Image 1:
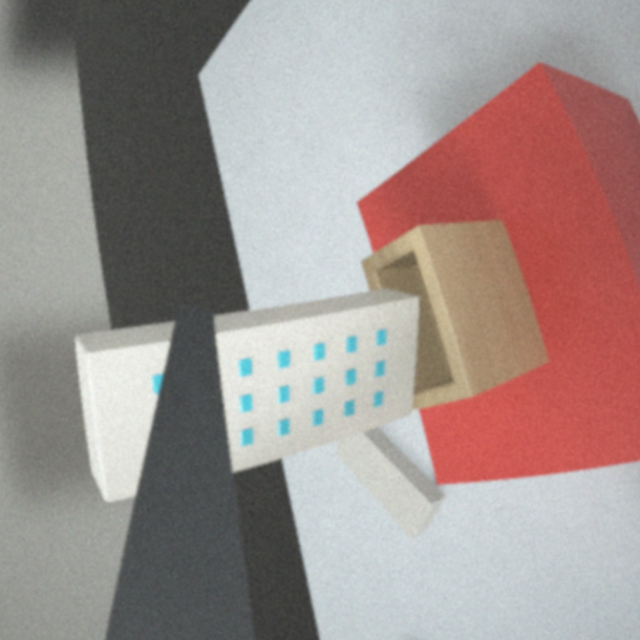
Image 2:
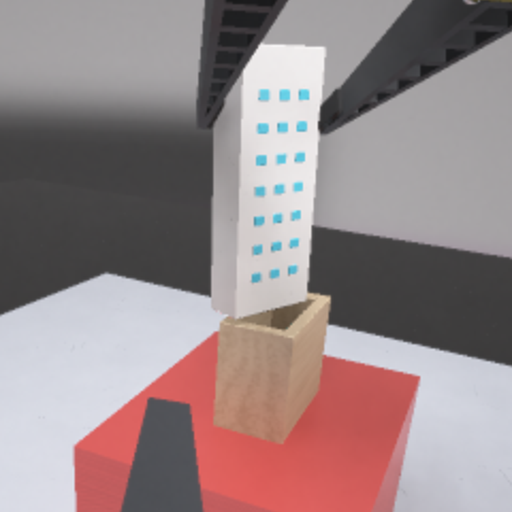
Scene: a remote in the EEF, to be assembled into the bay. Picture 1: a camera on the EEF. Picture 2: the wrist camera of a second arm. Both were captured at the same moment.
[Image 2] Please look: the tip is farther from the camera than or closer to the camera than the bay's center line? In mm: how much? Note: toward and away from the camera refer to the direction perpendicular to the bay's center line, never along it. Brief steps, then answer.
Image 2: tip at x=259, y=305, bay at x=278, y=308
Image 1: tip at x=400, y=351, bay at x=411, y=323
Let g be the gap along the axis, d the offset away from image 2's camera, and s the offset to the right in image 2
s ≈ -8.8 mm
In image 2 it looks 0.5 mm out along the axis: 0.94 g + 0.35 d + 0.01 s = 0.5
In image 1 it looks 8.5 mm across the axis (down is positive): -0.91 d - 0.41 s = 8.5
Solving: g = 2.6 mm, d = -5.4 mm
Final answer: closer, 5.4 mm
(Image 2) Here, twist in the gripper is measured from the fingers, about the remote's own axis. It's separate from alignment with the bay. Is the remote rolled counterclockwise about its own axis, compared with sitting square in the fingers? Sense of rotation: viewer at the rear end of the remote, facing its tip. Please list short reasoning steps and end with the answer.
Across its tip, its midline runs from x=224, y=314 to x=292, y=296
Square in the fingers, that would run from x=214, y=307 to x=303, y=303
So it's rolled about 26° counterclockwise
Final answer: yes
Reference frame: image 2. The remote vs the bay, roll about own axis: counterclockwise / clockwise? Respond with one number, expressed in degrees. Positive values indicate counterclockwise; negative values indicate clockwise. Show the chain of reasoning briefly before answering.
Across its tip, its midline runs from x=224, y=314 to x=292, y=296
Matched to the bay, that would run from x=242, y=319 to x=274, y=292
So it's rolled about 28° clockwise
Final answer: -28
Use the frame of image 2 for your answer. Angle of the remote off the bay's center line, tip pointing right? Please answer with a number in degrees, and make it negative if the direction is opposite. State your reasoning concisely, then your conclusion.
Tip at x=259, y=305
50 mm back along its center line: x=264, y=193
If it were straight, that would be at x=269, y=194
The difference has a component of 4.5 px left
At about 2.39 px/mm, that's 4.5 / 2.39 = 1.9 mm
Its rear end leans asin(1.9 / 50) = 2° that way, so its tip points right
Final answer: 2
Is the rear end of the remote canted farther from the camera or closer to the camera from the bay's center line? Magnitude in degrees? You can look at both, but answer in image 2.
farther, 1 deg
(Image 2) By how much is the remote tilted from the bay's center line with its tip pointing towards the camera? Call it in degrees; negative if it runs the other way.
1
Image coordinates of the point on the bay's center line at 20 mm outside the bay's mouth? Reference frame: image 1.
x=369, y=333
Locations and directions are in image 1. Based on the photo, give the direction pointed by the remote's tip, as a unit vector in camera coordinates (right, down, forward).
[0.90, -0.09, 0.43]
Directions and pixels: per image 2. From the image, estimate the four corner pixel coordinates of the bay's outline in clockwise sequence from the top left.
x=238, y=319, x=274, y=290, x=315, y=297, x=284, y=329
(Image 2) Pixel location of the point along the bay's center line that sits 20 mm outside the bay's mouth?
x=282, y=266
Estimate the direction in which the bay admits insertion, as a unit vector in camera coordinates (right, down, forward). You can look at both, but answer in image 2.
[-0.05, 0.92, 0.40]
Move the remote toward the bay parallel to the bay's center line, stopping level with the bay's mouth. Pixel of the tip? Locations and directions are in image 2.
x=259, y=310
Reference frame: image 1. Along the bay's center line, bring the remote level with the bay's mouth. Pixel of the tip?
x=405, y=349
